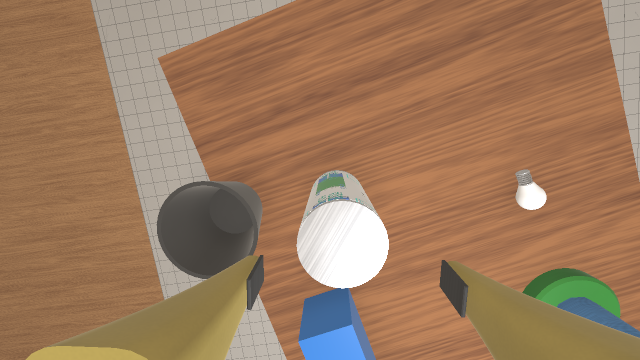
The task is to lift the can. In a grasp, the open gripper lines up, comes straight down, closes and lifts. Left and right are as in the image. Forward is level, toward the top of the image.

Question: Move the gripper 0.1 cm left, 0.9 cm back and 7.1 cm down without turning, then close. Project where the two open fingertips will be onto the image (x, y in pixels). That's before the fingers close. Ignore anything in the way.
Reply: (285, 231) and (397, 233)

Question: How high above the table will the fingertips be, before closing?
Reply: 11.3 cm

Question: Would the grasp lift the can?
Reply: Yes.
